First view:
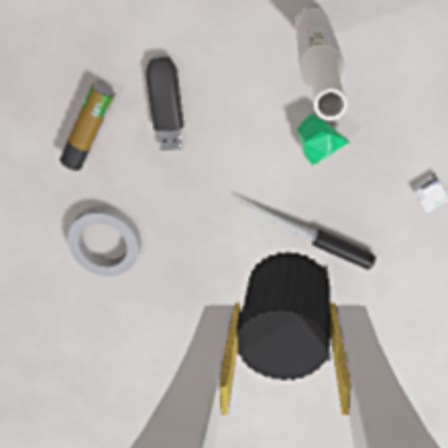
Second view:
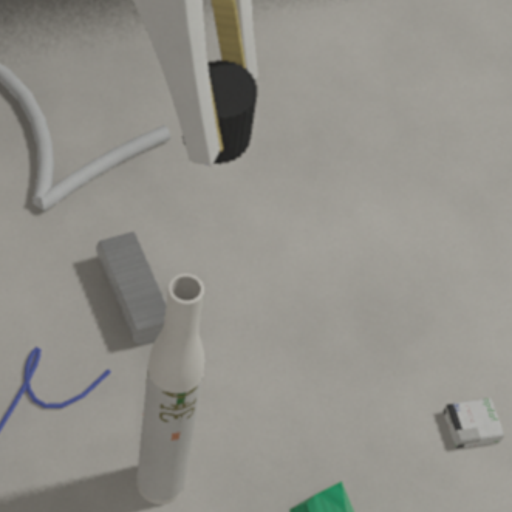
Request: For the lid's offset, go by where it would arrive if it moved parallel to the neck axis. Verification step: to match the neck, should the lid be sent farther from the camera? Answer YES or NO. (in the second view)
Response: YES
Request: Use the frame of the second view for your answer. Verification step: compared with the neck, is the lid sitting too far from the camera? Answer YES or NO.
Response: NO
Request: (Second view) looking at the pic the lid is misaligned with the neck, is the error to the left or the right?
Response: to the right
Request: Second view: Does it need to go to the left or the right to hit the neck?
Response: left
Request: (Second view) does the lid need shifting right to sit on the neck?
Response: no
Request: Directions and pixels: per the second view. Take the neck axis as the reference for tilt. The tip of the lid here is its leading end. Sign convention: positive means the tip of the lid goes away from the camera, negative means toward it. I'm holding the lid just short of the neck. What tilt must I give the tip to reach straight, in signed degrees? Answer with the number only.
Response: -4.0
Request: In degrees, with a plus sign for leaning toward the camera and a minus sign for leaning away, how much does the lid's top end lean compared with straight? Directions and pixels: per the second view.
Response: +4.0°
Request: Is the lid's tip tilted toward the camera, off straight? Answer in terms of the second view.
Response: No.
